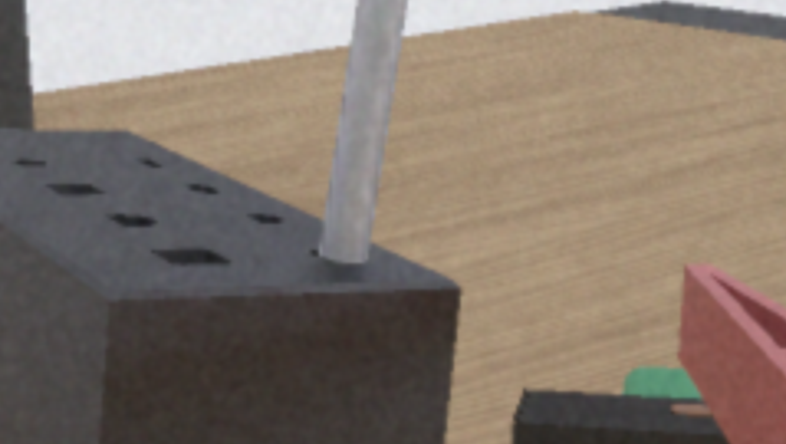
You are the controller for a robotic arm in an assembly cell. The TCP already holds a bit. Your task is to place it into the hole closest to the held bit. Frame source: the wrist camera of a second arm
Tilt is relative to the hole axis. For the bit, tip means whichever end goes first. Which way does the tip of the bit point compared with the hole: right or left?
Left
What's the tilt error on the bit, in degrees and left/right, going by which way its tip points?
3° left
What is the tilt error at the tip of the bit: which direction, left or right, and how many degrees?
Left, 3°
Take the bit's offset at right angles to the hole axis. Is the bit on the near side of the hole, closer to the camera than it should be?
Yes
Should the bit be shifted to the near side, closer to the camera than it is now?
No
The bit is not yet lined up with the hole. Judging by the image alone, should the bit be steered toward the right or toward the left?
Toward the left
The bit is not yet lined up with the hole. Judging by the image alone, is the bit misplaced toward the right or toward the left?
Toward the right
